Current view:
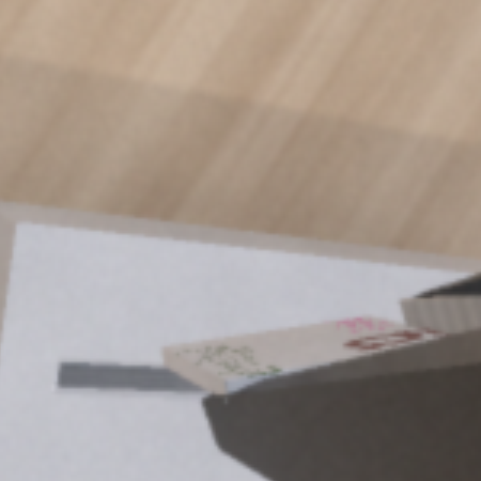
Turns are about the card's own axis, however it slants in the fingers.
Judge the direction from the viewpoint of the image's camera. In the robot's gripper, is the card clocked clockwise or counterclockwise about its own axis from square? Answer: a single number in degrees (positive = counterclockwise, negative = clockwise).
-12
